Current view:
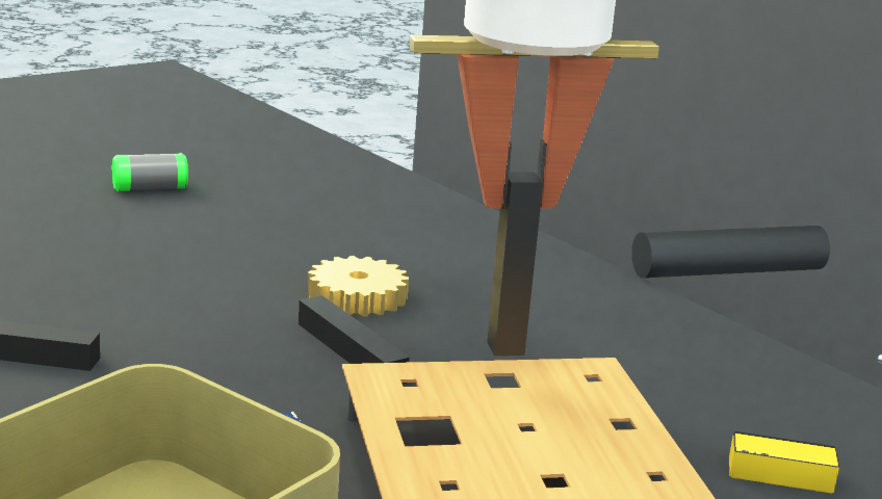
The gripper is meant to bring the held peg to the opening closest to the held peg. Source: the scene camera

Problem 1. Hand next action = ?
It's lined up and straight, so push it straight in.
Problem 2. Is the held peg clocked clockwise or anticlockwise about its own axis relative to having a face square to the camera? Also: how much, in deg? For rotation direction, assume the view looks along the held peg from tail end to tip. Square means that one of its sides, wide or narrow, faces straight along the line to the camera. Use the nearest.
17 deg anticlockwise
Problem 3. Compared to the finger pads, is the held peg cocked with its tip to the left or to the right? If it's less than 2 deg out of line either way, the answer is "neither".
neither
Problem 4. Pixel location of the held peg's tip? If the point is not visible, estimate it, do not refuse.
(505, 348)
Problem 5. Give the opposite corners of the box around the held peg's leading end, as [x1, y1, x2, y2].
[487, 341, 524, 356]
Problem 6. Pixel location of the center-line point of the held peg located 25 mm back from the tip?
(510, 299)
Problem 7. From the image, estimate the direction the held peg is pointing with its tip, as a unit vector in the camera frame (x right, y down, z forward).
[-0.07, 0.93, 0.37]
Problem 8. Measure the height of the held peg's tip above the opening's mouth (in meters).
0.016
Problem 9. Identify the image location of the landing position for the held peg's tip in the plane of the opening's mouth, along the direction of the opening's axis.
(502, 380)
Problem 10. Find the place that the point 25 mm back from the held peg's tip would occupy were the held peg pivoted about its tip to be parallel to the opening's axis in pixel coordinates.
(510, 299)
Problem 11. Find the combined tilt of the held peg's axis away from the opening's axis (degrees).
0
